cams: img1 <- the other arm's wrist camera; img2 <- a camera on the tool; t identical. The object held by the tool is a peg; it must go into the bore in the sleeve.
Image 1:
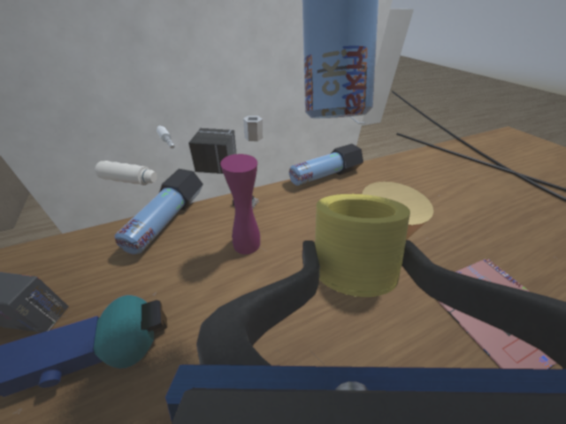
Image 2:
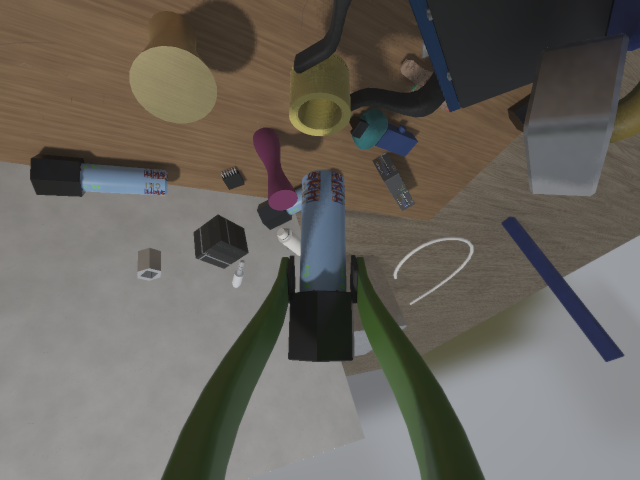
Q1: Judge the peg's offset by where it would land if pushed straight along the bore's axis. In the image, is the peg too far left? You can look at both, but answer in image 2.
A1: No
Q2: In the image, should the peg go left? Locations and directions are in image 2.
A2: Yes
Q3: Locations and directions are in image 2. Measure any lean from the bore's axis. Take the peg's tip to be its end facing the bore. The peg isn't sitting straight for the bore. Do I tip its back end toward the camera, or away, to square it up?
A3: Toward
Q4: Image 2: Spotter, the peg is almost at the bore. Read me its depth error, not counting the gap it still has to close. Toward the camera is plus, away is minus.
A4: -10.0 mm
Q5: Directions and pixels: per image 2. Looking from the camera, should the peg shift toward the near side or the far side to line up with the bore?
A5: Near side
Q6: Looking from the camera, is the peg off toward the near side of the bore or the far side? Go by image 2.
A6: Far side
